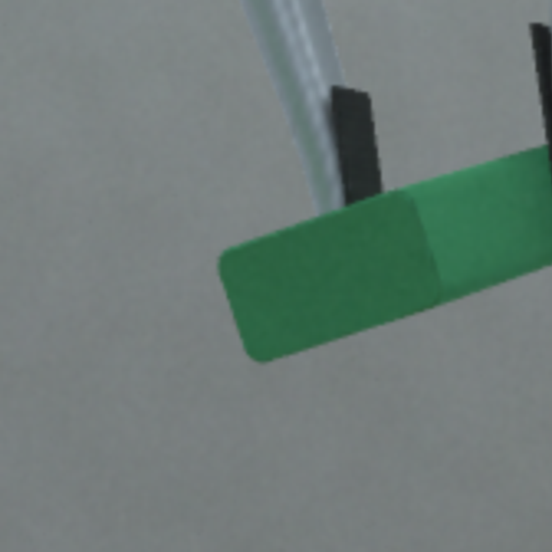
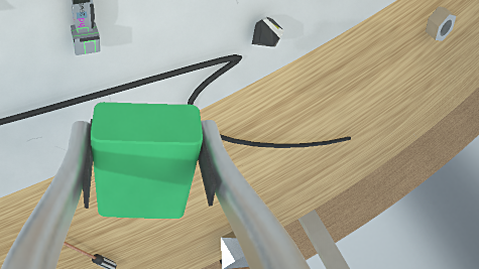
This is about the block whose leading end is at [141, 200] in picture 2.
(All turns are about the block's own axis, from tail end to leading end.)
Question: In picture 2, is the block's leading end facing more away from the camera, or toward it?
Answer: away
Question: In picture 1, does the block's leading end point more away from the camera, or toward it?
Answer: toward
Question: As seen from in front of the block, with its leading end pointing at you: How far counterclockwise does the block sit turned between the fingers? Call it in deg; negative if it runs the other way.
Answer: 3
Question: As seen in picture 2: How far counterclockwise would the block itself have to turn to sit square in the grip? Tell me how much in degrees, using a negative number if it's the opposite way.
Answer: 3
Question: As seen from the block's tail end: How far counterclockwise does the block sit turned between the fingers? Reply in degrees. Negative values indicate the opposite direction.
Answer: -3
